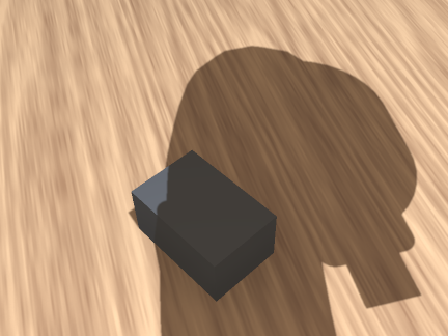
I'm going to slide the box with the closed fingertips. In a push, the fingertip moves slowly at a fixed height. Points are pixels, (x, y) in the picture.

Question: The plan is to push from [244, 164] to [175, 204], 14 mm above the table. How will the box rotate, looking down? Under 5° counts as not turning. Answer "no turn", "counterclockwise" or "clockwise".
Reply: counterclockwise
